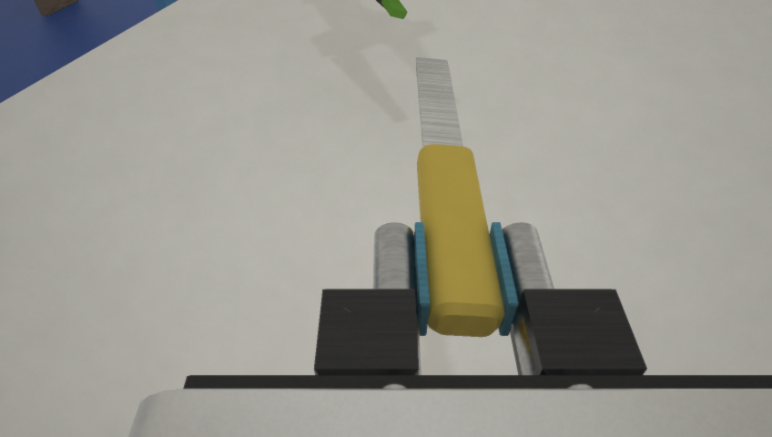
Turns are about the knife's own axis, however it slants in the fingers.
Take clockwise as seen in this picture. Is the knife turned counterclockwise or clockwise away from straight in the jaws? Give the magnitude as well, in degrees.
Clockwise, 5.7°
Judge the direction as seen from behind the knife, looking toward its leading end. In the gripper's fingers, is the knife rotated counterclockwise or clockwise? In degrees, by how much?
Clockwise, 5.7°
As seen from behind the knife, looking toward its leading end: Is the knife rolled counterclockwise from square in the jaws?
No
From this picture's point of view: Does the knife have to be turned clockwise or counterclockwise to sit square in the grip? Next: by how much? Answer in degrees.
Counterclockwise, 5.7°
